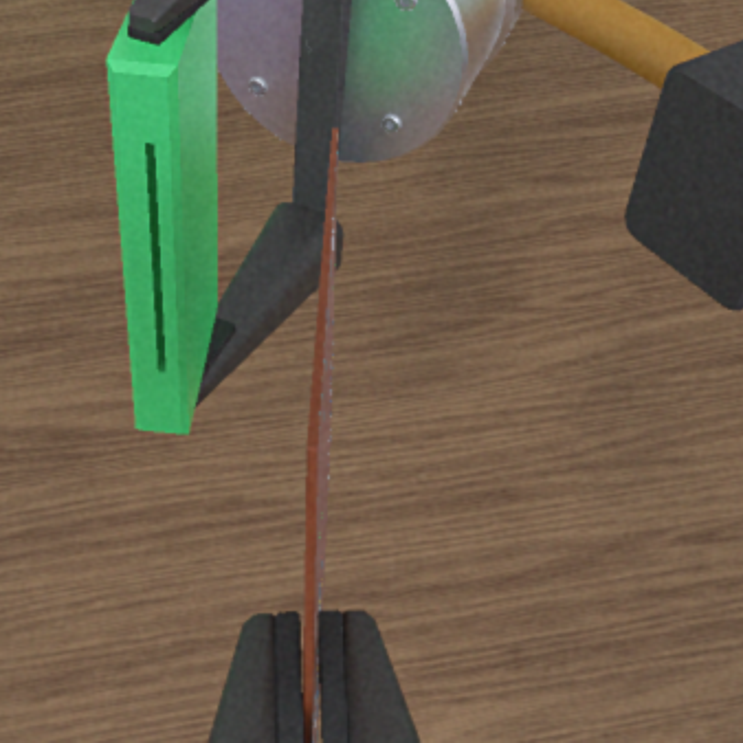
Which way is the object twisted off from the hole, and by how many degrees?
Counterclockwise, 3°
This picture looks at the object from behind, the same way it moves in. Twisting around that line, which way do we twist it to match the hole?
Clockwise.
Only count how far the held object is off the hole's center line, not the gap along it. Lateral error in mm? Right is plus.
30 mm
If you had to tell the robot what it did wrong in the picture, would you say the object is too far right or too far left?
I'd say it's too far right.
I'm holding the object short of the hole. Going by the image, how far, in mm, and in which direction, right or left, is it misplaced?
30 mm, right
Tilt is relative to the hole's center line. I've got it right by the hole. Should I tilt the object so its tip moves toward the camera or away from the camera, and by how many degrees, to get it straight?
Tip toward the camera, 18°
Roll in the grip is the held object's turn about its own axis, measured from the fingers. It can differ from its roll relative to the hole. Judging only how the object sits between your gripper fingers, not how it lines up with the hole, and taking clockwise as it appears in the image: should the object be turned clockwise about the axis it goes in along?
No
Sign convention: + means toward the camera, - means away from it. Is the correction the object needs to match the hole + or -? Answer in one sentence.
The correction is -.
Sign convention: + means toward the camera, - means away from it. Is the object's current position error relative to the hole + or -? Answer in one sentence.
The error is +.
